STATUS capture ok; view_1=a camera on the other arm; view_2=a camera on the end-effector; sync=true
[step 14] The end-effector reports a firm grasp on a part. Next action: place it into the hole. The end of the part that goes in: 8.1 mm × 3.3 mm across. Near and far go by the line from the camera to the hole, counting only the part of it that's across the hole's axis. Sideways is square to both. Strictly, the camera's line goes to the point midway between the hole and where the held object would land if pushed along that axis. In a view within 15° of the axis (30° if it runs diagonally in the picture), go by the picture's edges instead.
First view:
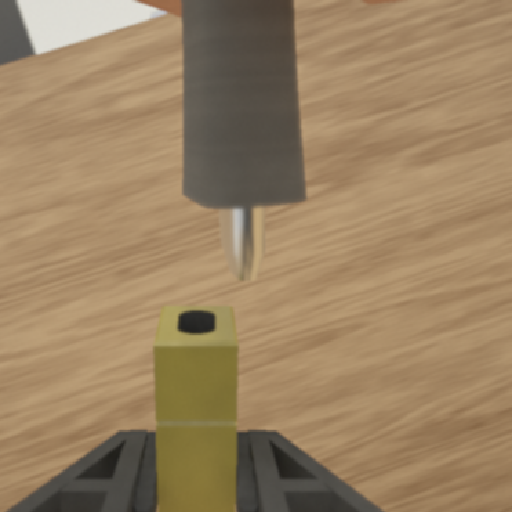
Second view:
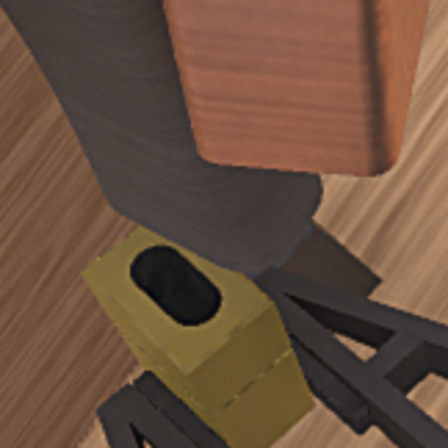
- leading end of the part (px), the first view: (243, 274)
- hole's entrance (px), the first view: (196, 321)
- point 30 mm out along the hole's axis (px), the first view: (195, 38)
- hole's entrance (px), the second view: (175, 285)
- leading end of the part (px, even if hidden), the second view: (240, 237)
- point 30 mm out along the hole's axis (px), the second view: (59, 68)
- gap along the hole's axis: 0.66 cm
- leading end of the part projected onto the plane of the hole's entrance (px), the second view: (256, 276)
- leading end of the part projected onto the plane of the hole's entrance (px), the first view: (242, 333)
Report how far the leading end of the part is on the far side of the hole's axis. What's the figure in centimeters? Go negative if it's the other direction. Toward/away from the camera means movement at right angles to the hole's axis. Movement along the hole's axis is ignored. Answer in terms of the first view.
-0.40
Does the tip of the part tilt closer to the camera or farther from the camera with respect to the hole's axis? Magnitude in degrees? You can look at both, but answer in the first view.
1° farther
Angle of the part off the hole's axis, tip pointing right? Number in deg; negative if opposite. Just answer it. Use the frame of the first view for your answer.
3
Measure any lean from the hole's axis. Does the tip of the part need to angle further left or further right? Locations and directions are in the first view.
Further left
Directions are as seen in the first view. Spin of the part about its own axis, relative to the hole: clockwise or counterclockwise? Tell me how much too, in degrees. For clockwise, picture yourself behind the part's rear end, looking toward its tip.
14° counterclockwise
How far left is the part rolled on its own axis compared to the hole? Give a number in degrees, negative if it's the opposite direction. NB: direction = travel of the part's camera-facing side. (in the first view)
-14
